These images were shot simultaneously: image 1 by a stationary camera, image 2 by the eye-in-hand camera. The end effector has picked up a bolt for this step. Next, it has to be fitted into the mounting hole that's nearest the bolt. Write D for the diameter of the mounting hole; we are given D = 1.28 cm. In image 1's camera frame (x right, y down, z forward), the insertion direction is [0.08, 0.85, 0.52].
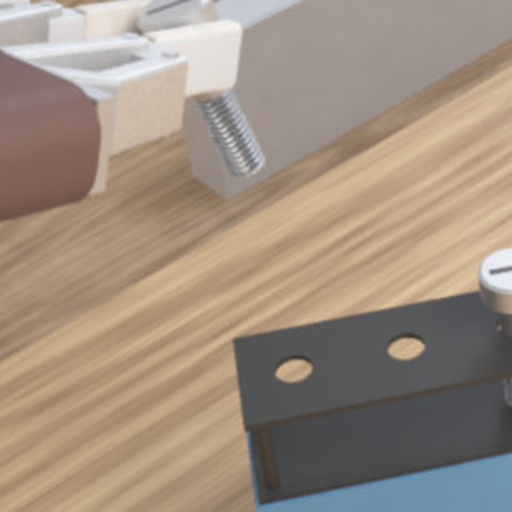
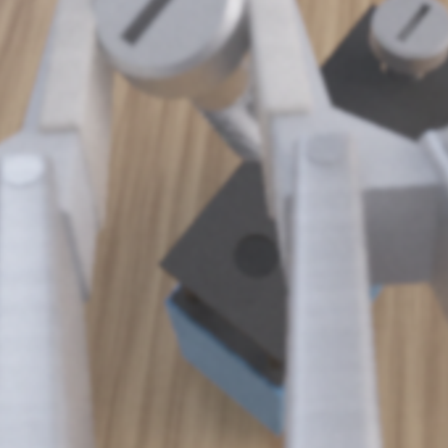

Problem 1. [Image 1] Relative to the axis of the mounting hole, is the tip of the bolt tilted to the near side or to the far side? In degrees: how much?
near side, 6°
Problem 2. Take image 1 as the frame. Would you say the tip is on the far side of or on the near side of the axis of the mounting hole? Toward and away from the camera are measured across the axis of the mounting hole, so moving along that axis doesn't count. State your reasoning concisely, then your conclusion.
Image 1: tip at [247, 167], mounting hole at [293, 368]
Image 2: tip at [255, 133], mounting hole at [256, 255]
Let g be the gap along the axis, d the offset away from image 1's camera, and s the offset to the right in image 1
s ≈ -3.1 mm
In image 1 it looks 62.1 mm out along the axis: 0.73 g + 0.68 d = 62.1
In image 2 it looks 0.7 mm across the axis (right is positive): -0.79 d + 0.61 s = 0.7
Solving: g = 88.1 mm, d = -3.3 mm
So: near side
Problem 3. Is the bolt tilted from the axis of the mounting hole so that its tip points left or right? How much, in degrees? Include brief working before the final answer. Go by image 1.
Tip at [247, 167]
50 mm back along its center line: [184, 32]
If it were straight, that would be at [223, 30]
The difference has a component of 38.8 px left
At about 3.45 px/mm, that's 38.8 / 3.45 = 11.2 mm
Its upper end leans asin(11.2 / 50) = 13° that way, so its tip points right
So: right, 13°
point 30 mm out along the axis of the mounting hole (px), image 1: [281, 301]
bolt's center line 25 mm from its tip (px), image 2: [223, 88]
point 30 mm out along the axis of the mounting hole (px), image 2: [254, 217]
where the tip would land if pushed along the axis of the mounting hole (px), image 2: [259, 271]
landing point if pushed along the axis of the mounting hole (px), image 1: [285, 377]
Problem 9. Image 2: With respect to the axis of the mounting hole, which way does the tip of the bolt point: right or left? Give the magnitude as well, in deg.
right, 12°
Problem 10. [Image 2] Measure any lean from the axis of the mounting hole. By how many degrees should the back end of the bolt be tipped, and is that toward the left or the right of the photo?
12°, toward the right.
